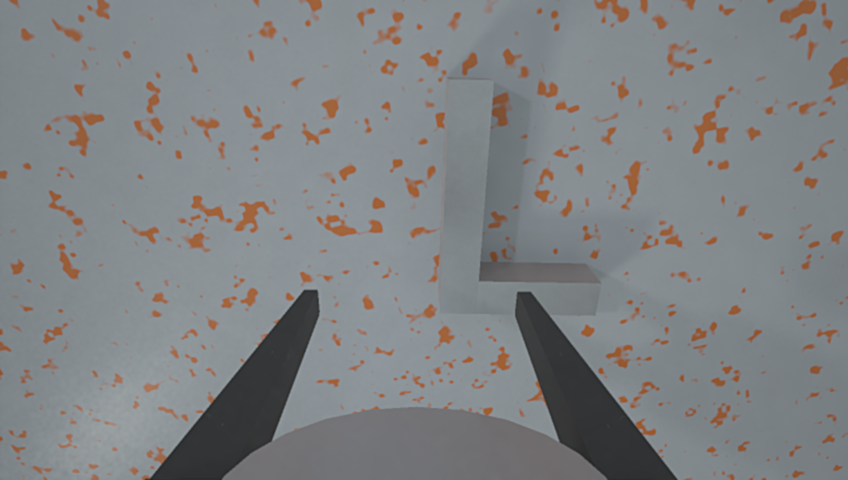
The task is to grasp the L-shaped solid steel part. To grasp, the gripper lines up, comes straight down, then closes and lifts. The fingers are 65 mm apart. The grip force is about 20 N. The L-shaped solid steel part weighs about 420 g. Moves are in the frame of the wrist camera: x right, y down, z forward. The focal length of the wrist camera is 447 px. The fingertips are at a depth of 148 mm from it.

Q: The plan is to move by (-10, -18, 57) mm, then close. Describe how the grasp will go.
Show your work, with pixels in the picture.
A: Open fingertips: (327, 244) and (469, 245)
Their height above the table: 8 mm
Way in: a finger hits the L-shaped solid steel part at (480, 248).
Answer: A finger hits the L-shaped solid steel part on the way in.
